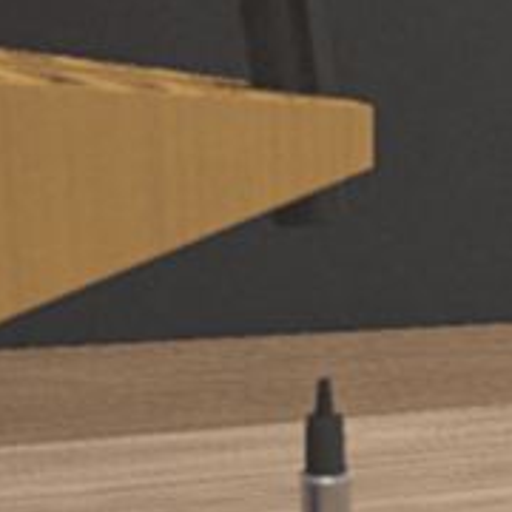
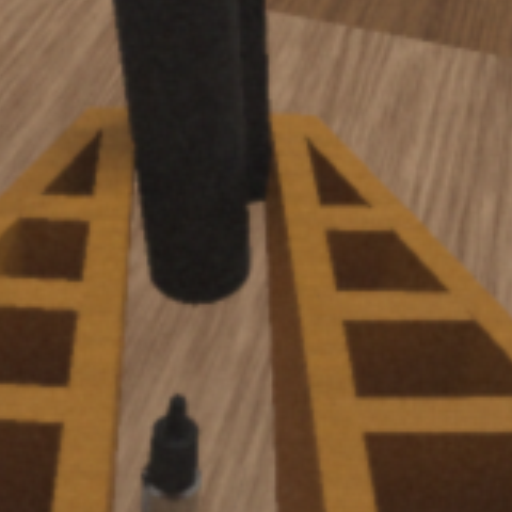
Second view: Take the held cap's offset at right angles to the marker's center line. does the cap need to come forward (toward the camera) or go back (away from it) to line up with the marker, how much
back, 3 mm
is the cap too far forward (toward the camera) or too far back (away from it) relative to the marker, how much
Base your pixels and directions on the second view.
too far forward, 3 mm
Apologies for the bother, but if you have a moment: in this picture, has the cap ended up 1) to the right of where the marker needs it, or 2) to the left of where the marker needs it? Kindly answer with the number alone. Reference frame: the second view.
1
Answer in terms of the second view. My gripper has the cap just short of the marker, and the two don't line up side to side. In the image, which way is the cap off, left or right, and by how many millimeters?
Right, 1 mm
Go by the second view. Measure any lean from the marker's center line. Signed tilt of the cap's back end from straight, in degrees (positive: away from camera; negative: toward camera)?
-5°
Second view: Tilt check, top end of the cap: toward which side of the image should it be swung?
Right
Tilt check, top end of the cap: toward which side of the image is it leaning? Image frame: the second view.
Left
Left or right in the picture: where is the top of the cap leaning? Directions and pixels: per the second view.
Left
